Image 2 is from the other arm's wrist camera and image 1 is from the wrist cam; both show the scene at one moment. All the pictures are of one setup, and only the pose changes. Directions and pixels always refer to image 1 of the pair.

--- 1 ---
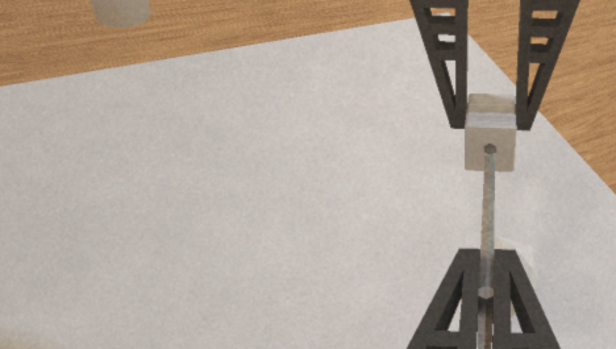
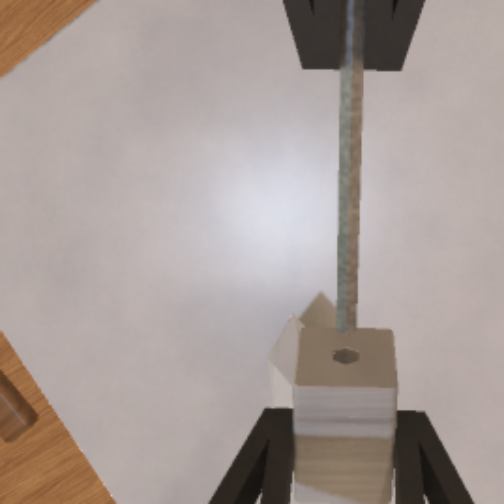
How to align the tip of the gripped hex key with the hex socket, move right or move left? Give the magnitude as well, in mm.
0.0 mm
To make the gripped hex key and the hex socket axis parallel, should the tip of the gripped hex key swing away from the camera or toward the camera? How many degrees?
0.0 deg
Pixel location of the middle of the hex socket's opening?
(490, 149)
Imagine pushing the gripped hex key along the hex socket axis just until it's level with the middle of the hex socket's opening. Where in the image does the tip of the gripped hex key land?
(490, 149)

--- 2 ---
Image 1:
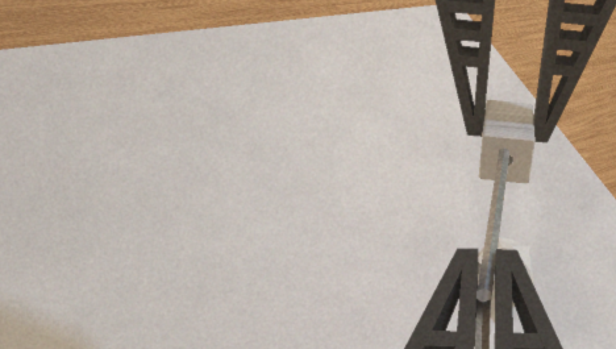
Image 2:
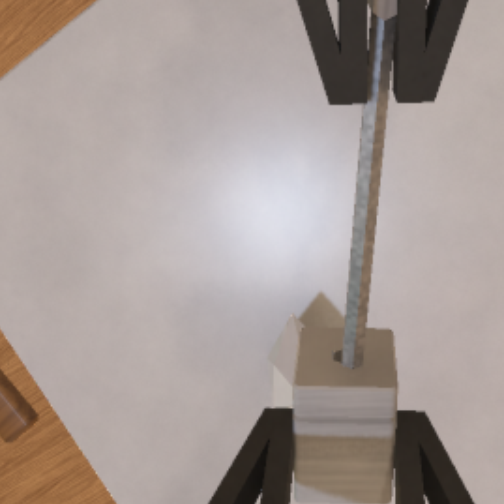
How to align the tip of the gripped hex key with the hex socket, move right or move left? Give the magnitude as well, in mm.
0.7 mm right
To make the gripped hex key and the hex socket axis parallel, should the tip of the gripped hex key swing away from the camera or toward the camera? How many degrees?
2.3 deg away
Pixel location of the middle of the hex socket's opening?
(506, 160)
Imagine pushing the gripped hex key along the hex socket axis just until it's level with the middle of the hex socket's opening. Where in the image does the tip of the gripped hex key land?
(504, 150)
